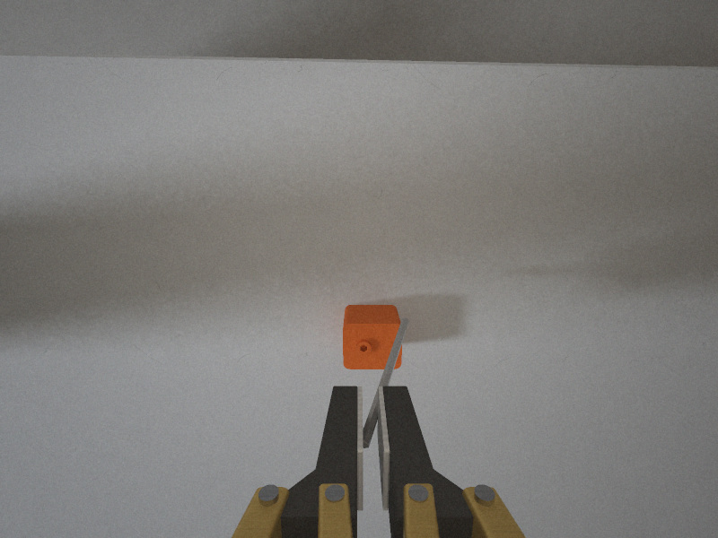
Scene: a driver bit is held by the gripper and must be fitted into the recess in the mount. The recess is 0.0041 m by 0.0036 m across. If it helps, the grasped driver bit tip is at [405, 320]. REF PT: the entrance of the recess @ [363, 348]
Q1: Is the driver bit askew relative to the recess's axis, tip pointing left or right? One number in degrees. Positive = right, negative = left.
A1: 19

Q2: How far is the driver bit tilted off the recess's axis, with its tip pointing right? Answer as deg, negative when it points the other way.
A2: 19

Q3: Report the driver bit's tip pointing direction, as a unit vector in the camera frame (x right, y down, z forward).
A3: [0.30, -0.44, 0.85]

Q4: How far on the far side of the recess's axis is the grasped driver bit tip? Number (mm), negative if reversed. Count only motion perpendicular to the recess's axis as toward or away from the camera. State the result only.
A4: -19.3

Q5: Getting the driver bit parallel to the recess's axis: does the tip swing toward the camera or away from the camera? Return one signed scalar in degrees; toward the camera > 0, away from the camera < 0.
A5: -10

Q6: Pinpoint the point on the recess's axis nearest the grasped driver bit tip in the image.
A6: [364, 361]

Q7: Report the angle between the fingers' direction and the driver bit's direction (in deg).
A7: 22

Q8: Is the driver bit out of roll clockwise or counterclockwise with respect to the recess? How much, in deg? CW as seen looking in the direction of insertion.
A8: Hard to tell from this view: probably between 29° clockwise and 8° counterclockwise. A closer look or another angle would help.

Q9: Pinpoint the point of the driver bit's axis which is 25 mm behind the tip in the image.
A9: [394, 352]

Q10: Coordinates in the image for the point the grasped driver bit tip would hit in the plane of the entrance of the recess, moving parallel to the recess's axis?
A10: [402, 310]

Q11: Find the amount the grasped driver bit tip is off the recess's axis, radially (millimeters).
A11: 30.7
